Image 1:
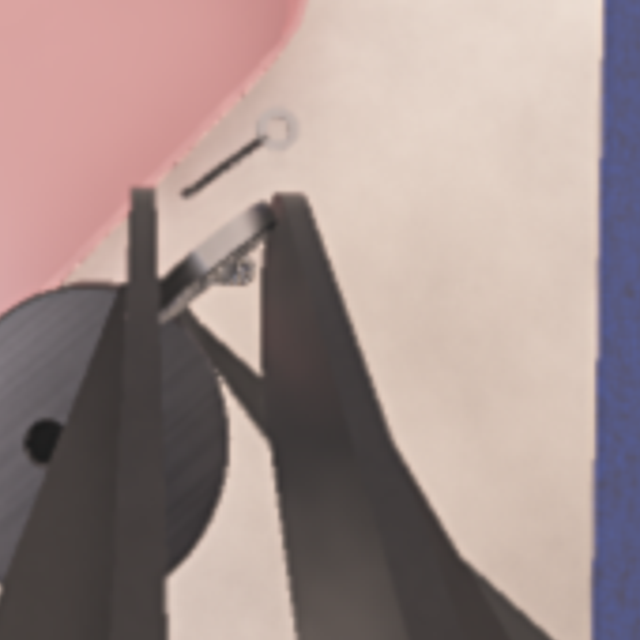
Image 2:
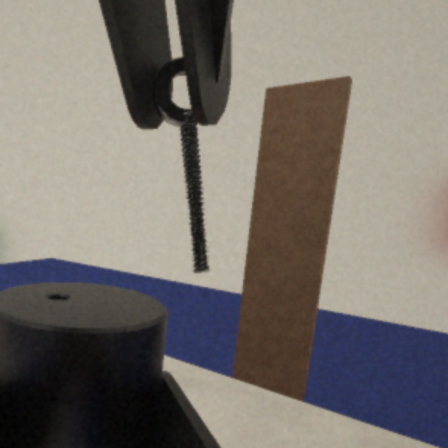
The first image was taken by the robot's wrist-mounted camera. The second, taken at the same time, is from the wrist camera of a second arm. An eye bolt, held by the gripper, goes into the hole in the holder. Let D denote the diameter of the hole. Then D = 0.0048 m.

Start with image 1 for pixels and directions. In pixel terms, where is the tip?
(241, 269)
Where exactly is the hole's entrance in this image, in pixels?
(45, 443)
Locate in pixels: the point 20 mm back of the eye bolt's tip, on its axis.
(228, 266)
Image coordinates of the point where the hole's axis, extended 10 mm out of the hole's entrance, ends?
(39, 457)
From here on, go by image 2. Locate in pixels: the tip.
(201, 272)
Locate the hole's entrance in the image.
(58, 296)
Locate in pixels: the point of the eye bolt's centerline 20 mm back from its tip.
(193, 181)
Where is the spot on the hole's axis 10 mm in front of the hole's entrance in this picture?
(59, 250)
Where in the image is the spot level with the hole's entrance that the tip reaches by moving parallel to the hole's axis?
(198, 298)
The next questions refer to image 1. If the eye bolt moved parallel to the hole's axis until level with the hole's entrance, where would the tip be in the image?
(235, 269)
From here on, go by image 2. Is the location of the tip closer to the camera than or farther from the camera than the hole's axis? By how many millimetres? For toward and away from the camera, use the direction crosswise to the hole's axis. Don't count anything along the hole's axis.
8.8 mm farther
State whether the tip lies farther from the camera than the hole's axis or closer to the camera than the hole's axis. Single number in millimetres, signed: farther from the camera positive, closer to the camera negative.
8.8
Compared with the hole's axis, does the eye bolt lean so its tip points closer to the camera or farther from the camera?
closer
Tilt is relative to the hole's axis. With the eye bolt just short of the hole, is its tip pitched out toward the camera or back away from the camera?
Out toward the camera
